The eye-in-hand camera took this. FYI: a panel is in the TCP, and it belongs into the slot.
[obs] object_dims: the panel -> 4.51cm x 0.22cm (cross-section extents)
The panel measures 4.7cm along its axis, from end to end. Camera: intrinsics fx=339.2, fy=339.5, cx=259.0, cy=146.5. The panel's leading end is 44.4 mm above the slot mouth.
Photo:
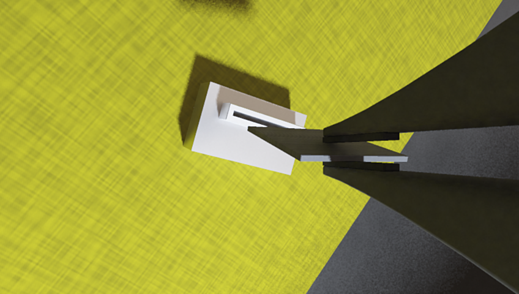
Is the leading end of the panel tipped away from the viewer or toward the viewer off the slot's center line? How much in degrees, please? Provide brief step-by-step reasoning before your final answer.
Leading end at [292, 130]
30 mm back along its center line: [329, 146]
If it were straight, that would be at [333, 136]
The difference has a component of 1.5 px toward the viewer
At about 2.11 px/mm, that's 1.5 / 2.11 = 0.7 mm
Its rear end leans asin(0.7 / 30) = 1° that way, so its leading end points away from the viewer
=> away, 1°
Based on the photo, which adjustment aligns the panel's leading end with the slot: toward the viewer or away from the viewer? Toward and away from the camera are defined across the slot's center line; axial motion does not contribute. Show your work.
Leading end at [292, 130], slot at [268, 124]
Gap along the axis ≈ 44.4 mm
Pushed straight in, it lands at [253, 124]
Its miss has a component of 14.9 px toward the viewer
Scale that way ≈ 1.54 px/mm
Offset = 14.9 / 1.54 = 9.7 mm
=> away
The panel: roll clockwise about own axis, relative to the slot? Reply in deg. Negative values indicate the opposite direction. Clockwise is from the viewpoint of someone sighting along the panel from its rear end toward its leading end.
-13
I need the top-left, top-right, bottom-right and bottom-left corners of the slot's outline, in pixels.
[234, 110], [300, 131], [299, 136], [232, 115]
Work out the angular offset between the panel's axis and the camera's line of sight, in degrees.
31°
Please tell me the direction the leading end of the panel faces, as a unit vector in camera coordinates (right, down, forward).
[-0.39, -0.25, 0.89]
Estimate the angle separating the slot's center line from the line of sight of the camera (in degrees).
27°
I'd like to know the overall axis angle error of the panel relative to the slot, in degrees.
8°
